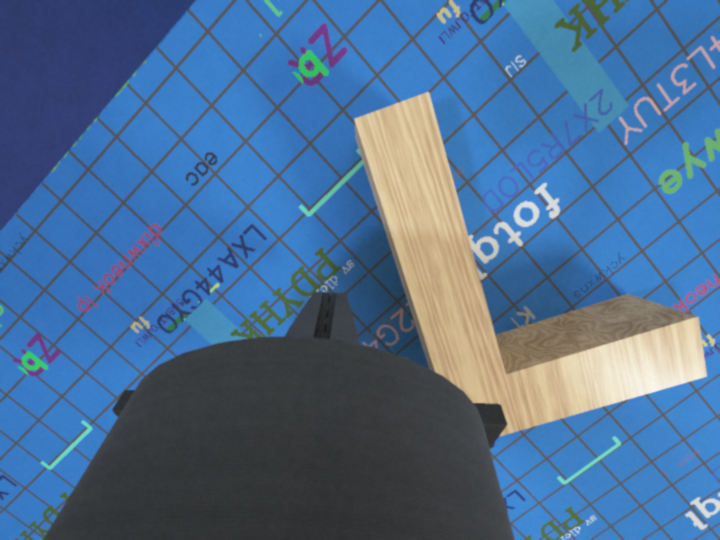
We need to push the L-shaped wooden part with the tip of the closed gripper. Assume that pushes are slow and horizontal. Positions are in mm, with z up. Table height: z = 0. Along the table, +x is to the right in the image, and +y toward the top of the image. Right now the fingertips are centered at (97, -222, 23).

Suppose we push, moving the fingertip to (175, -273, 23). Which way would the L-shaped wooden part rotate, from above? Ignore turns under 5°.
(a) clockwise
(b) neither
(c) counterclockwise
c
